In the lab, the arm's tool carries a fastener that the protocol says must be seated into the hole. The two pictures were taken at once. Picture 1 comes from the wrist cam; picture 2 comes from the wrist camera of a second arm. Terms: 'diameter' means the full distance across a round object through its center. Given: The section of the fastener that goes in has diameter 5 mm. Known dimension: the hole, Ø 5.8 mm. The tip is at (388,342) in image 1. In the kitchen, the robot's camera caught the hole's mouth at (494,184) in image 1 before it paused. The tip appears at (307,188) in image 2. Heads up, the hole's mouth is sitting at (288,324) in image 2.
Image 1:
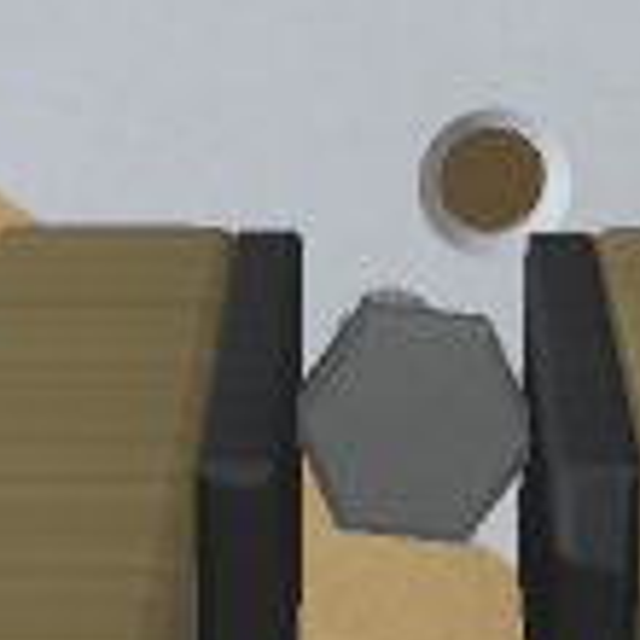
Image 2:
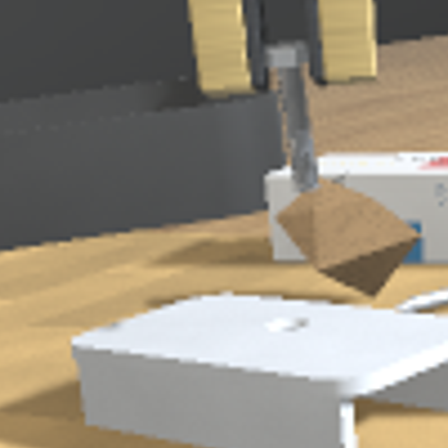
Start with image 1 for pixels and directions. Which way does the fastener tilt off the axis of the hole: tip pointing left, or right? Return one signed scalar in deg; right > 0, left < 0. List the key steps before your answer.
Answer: Tip at (388,342)
20 mm back along its center line: (407,403)
If it were straight, that would be at (389,451)
The difference has a component of 18.5 px right
At about 27.02 px/mm, that's 18.5 / 27.02 = 0.7 mm
Its tail end leans asin(0.7 / 20) = 2° that way, so its tip points left
Answer: -2
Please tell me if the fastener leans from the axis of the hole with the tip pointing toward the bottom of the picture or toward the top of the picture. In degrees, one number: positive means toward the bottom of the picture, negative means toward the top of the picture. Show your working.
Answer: Tip at (388,342)
20 mm back along its center line: (407,403)
If it were straight, that would be at (389,451)
The difference has a component of 47.8 px toward the top of the picture
At about 26.29 px/mm, that's 47.8 / 26.29 = 1.8 mm
Its tail end leans asin(1.8 / 20) = 5° that way, so its tip points toward the bottom of the picture
Answer: 5
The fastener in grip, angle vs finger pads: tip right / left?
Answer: Left
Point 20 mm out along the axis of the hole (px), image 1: (511,248)
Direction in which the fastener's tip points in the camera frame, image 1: [-0.04, -0.12, 0.99]
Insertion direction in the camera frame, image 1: [-0.01, -0.21, 0.98]
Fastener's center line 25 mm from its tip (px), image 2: (287,54)
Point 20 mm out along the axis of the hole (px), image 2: (277,217)
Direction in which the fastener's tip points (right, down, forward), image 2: [0.17, 0.87, 0.46]
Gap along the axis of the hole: 24.3 mm
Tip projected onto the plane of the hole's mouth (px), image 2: (319,317)
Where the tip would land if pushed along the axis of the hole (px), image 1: (388,249)
